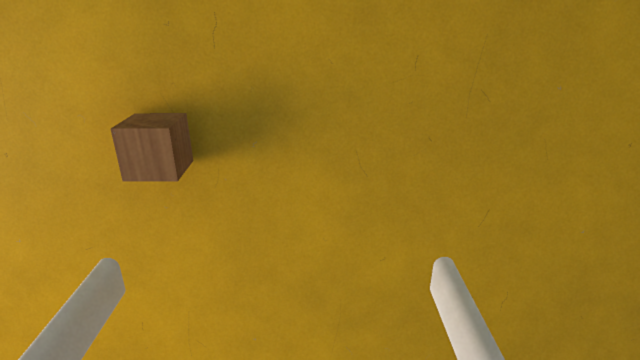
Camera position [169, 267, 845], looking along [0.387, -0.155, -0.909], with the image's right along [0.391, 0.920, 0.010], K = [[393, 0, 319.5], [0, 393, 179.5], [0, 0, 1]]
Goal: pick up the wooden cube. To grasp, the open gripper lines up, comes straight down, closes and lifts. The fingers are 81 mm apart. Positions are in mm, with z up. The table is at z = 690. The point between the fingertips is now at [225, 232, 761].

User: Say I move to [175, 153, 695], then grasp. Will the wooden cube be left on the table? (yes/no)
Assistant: yes

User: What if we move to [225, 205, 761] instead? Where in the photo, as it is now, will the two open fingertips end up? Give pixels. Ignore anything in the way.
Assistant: [38, 308] and [335, 307]

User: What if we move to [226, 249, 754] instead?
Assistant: [187, 243] and [483, 242]
